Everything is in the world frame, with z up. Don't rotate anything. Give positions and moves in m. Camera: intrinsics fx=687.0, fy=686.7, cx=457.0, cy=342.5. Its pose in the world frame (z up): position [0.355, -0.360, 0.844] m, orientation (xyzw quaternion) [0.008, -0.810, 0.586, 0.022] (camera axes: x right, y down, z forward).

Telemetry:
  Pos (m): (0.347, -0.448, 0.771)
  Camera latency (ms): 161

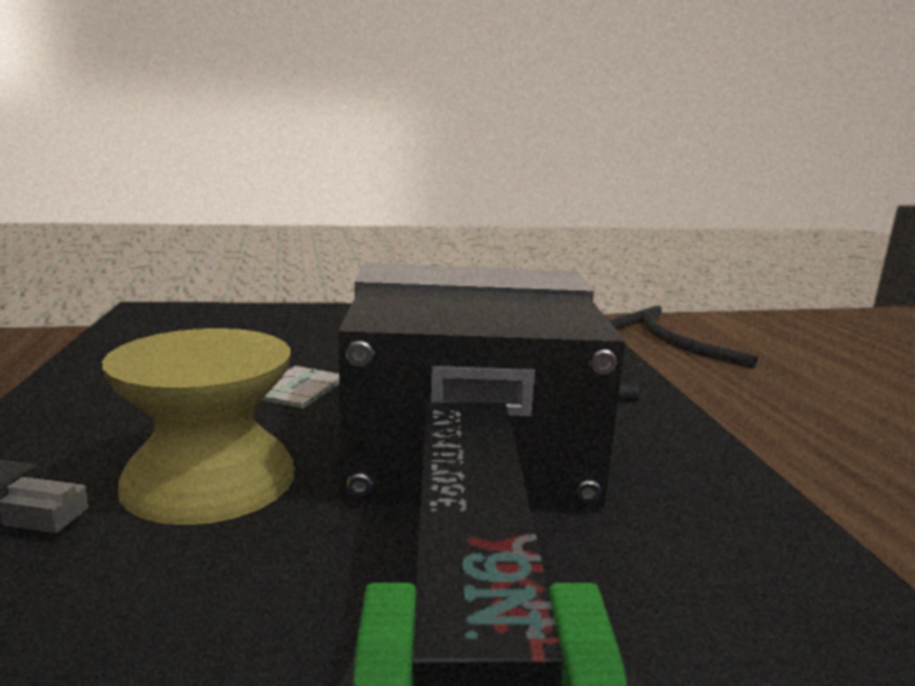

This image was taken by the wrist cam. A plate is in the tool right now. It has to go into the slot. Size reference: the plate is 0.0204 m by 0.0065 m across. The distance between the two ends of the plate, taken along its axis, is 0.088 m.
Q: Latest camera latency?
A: 161 ms

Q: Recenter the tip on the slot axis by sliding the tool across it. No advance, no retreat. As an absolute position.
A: (0.343, -0.448, 0.776)
